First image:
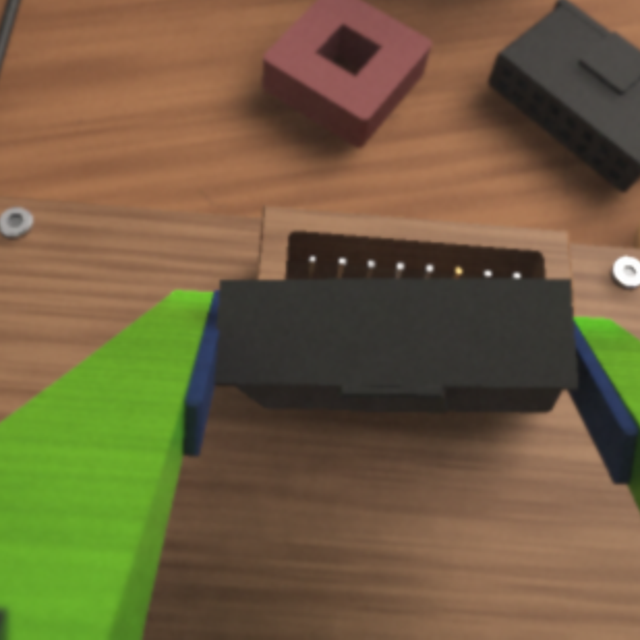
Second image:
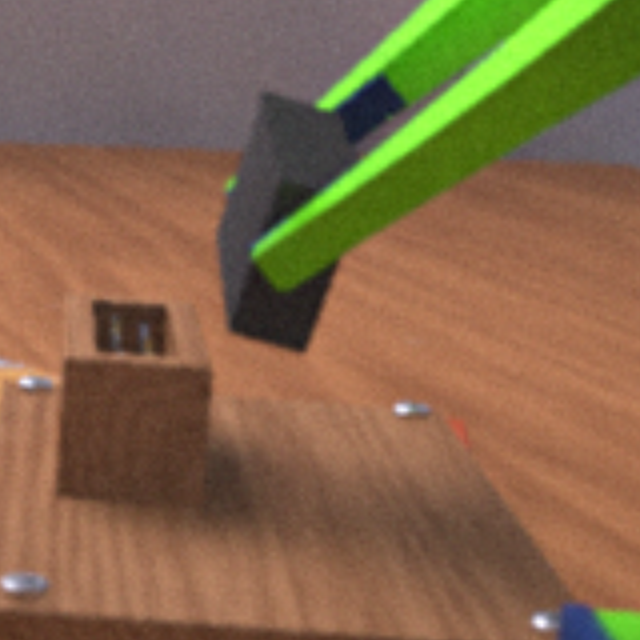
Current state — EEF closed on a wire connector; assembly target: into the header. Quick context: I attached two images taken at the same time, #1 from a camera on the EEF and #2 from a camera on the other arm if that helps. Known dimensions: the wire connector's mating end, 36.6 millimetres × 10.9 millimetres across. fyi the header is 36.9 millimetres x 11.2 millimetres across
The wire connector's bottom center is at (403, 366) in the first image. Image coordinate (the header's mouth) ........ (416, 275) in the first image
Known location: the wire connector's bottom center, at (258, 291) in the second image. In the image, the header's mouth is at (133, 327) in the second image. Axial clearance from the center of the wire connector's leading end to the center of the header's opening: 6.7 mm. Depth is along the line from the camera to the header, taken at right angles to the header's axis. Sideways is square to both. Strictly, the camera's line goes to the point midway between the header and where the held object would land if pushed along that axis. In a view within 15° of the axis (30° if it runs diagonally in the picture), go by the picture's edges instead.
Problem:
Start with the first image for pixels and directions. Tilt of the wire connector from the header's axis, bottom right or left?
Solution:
Right
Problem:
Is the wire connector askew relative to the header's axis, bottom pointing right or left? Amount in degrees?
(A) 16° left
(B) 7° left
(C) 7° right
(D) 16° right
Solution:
C
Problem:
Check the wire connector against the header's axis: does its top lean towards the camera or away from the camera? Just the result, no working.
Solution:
Towards
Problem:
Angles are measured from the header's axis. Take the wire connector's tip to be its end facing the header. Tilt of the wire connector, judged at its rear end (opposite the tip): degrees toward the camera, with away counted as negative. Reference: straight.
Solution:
16°
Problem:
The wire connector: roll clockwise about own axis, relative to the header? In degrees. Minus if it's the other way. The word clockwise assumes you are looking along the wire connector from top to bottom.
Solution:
-1
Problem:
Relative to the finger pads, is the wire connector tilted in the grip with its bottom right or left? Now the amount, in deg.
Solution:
10° right
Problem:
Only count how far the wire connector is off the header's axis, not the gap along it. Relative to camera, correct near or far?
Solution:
Far
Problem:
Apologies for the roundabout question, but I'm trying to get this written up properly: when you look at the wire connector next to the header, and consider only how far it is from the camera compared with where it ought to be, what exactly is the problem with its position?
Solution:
It's too close to the camera
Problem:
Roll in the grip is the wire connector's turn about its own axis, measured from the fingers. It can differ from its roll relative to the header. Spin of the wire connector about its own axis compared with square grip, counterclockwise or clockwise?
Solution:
Counterclockwise
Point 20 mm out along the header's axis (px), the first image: (442, 203)
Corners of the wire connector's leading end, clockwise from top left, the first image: (263, 323), (549, 324), (554, 413), (259, 408)
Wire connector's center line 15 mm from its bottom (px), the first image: (395, 344)
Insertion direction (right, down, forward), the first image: [-0.07, 0.56, 0.83]
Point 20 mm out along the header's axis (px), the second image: (144, 185)
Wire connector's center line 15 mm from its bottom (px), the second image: (293, 192)
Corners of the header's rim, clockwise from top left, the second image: (91, 299), (167, 304), (181, 358), (95, 352)
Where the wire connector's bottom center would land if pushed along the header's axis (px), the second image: (254, 339)
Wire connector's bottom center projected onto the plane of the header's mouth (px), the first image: (396, 386)
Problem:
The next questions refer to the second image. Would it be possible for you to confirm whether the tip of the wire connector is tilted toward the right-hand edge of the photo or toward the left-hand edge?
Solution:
It is tilted toward the left-hand edge.
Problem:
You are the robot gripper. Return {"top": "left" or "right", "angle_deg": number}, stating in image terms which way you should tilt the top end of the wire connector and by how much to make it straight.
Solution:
{"top": "left", "angle_deg": 13}
